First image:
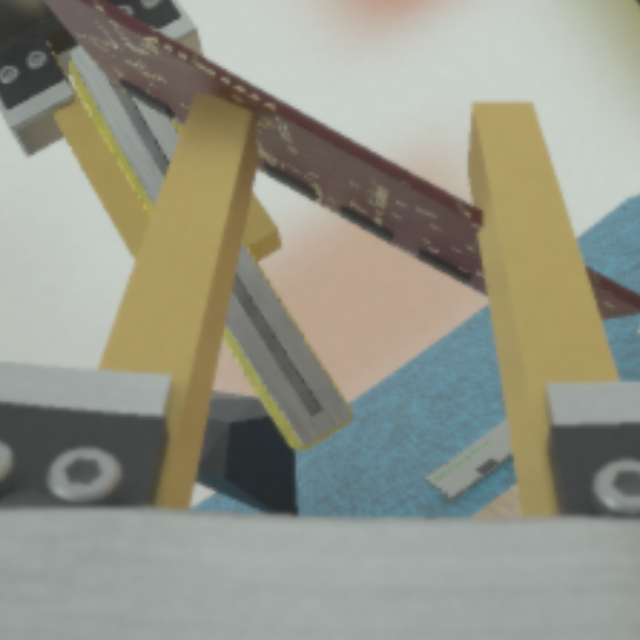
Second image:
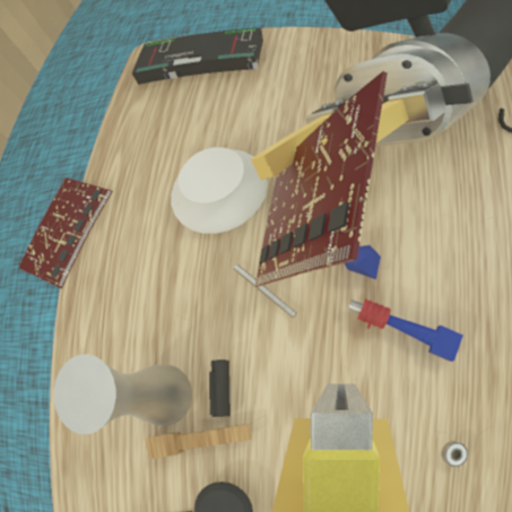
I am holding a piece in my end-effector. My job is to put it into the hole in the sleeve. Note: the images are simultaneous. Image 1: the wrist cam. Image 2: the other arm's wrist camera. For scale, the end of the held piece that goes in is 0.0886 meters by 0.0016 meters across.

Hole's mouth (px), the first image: (203, 230)
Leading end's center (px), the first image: (327, 204)
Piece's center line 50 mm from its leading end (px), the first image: (317, 145)
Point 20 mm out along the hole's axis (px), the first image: (202, 212)
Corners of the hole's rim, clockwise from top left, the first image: (98, 63), (109, 57), (320, 405), (309, 412)
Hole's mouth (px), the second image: (341, 392)
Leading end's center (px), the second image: (291, 276)
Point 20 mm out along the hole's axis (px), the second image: (341, 327)
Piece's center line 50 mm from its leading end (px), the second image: (315, 150)
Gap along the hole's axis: 39.2 mm
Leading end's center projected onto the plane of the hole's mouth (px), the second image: (290, 389)
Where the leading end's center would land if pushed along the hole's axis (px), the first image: (307, 242)

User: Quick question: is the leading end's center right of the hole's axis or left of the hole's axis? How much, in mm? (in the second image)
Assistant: Left, 16.7 mm

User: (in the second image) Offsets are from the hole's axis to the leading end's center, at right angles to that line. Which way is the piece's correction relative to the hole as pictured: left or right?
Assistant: Right

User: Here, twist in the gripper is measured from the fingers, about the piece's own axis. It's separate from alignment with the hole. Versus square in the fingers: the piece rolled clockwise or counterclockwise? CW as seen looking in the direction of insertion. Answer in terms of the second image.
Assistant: Clockwise

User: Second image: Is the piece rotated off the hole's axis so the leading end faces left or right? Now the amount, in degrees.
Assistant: Left, 8.4°

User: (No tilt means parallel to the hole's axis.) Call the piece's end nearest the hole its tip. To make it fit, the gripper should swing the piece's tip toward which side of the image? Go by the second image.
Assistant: Right

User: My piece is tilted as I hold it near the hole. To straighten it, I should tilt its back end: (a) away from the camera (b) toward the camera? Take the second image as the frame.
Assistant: a

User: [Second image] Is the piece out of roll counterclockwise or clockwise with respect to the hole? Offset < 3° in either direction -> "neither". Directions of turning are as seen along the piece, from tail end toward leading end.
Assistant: Counterclockwise

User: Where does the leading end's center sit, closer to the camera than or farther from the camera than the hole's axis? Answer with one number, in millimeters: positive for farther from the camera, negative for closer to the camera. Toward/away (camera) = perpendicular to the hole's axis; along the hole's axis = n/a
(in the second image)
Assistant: 14.5

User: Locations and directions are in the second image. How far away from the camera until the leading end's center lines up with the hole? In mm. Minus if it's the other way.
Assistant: -14.5

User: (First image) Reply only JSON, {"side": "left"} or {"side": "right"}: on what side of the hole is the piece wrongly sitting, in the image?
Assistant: {"side": "right"}

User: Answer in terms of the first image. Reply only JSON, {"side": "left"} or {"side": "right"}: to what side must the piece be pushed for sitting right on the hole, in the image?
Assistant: {"side": "left"}
